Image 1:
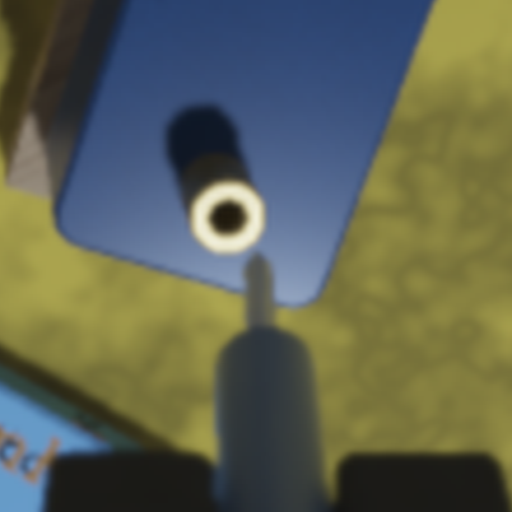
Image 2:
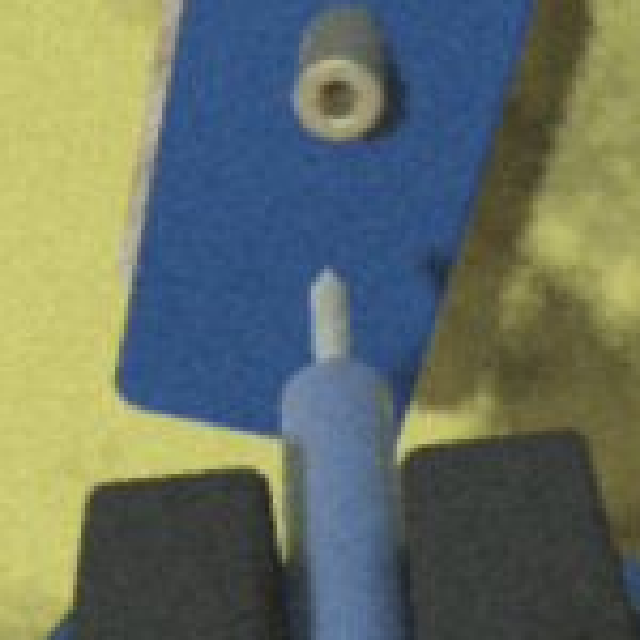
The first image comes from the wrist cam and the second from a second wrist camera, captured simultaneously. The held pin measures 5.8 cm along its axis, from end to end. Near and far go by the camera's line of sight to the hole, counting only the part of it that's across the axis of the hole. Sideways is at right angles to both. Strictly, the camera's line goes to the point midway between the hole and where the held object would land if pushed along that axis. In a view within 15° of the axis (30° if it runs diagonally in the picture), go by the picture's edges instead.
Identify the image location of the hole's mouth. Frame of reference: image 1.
(228, 218)

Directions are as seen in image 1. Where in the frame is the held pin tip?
(256, 252)

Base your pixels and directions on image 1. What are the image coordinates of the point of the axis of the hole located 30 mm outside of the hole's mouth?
(284, 352)

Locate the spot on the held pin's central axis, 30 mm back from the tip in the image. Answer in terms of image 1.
(271, 470)

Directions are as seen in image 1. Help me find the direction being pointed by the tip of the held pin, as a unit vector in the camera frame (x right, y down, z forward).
[0.00, -0.58, 0.81]

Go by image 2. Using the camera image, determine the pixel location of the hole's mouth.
(337, 102)

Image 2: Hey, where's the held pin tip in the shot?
(327, 271)

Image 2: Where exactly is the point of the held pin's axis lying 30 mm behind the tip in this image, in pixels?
(343, 521)

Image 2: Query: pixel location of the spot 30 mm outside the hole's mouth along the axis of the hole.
(305, 346)

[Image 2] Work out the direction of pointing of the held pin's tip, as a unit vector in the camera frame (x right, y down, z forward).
[0.00, -0.58, 0.81]

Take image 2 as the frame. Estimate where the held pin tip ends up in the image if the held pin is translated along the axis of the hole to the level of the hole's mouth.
(343, 138)

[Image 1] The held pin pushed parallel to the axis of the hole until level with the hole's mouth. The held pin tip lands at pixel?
(226, 185)

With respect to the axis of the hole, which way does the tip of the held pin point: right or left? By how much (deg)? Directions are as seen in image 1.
Right, 8 degrees

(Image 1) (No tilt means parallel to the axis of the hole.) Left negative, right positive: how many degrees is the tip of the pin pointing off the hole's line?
8°

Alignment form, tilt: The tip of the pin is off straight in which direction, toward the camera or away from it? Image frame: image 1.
The tip is off straight by 3° toward the camera.

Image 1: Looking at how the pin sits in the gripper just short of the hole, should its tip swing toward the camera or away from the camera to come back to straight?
Its tip should swing 3° away from the camera.

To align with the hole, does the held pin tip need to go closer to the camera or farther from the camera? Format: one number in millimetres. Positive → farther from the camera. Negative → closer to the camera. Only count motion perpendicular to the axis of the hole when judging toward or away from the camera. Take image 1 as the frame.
+2.6

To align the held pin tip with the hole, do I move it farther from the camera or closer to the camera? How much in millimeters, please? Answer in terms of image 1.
Farther, 2.6 mm

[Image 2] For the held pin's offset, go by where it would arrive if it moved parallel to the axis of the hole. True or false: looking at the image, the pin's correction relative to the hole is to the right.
False

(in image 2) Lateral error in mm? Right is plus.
0.7 mm
